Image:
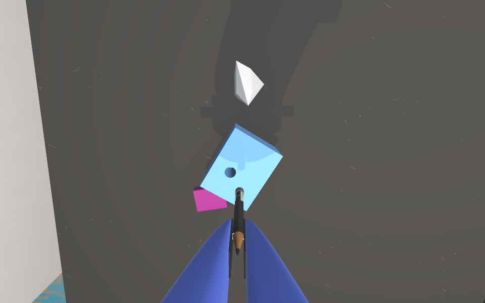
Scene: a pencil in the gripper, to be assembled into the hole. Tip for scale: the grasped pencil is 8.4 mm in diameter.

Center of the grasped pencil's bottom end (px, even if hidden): [239, 190]
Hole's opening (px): [230, 172]
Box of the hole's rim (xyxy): [224, 167, 235, 177]
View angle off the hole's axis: 19°
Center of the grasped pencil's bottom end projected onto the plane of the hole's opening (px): [238, 175]
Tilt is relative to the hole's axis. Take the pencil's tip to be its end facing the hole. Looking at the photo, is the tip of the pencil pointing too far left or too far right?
It's pointing too far right.
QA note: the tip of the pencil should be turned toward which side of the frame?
Left
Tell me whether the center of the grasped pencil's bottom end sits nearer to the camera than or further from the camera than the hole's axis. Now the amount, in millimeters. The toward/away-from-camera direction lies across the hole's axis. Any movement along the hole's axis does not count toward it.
4 mm further
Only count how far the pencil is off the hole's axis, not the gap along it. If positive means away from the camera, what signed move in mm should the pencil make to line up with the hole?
-4 mm
